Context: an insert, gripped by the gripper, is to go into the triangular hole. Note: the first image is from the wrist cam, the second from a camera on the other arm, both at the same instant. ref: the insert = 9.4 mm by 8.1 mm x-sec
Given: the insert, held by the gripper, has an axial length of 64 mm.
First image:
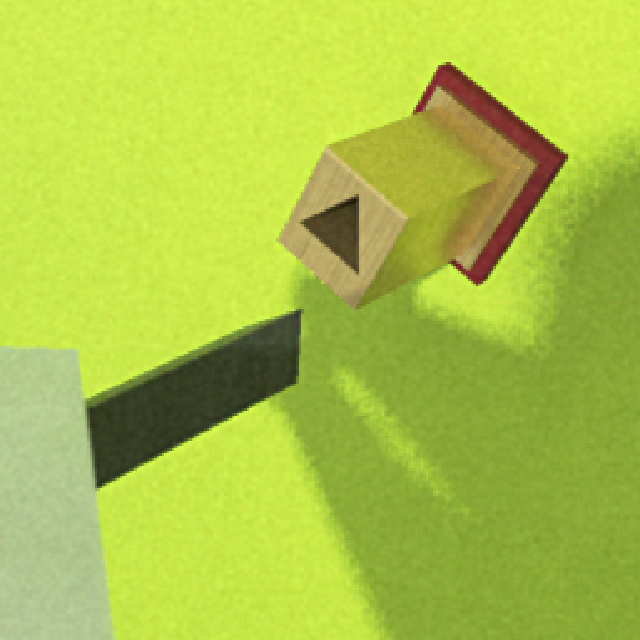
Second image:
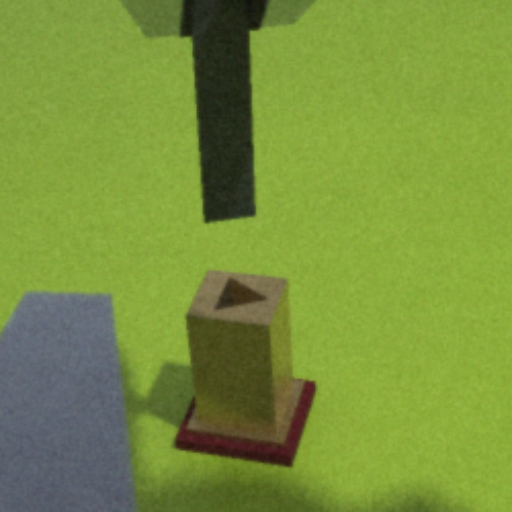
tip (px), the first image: [281, 339]
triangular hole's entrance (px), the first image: [338, 230]
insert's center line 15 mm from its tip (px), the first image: [197, 380]
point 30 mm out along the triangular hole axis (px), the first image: [192, 294]
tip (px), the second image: [227, 211]
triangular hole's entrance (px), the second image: [237, 295]
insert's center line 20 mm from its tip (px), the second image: [222, 113]
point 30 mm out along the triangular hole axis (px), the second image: [226, 168]
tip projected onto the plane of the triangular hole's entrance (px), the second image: [237, 336]
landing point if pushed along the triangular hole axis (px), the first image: [416, 270]
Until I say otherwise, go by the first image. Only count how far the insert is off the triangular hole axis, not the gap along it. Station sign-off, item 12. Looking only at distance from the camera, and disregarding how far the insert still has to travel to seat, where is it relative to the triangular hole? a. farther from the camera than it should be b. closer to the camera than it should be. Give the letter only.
b
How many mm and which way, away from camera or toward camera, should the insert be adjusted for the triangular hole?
9.0 mm away from the camera.
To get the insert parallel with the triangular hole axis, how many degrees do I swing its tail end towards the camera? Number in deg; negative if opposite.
-1
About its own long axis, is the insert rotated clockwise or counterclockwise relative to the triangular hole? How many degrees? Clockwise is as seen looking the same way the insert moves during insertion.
4° clockwise
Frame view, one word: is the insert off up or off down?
down
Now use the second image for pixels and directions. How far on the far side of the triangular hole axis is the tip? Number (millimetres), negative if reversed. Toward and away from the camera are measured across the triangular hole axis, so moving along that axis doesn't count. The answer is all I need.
-12.9
